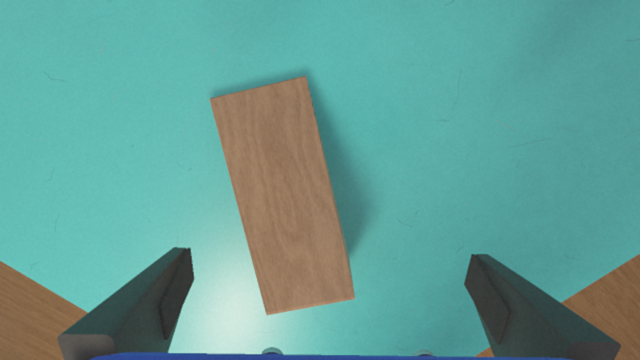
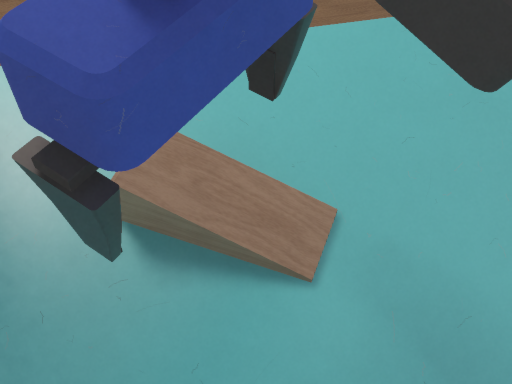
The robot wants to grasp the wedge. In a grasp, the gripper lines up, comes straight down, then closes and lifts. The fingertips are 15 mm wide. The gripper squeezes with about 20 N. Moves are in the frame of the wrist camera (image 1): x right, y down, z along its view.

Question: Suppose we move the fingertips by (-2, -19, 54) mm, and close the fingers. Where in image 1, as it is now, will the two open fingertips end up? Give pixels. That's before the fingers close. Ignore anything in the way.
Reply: (223, 204) and (424, 209)

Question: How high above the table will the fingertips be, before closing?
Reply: 8 mm

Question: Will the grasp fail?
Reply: No.
